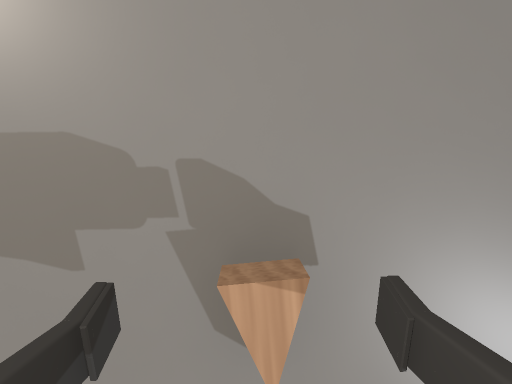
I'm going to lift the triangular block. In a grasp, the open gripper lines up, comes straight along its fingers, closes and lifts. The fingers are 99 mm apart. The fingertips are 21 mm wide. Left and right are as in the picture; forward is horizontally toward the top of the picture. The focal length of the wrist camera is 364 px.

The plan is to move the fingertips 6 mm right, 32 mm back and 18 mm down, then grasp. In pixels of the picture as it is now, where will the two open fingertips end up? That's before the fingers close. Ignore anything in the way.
(147, 363) and (374, 356)

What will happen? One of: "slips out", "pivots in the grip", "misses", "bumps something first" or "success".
success

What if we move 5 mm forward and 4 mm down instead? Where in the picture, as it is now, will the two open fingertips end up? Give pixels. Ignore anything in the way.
(121, 288) and (373, 282)

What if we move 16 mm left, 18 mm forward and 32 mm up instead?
(20, 288) and (362, 280)
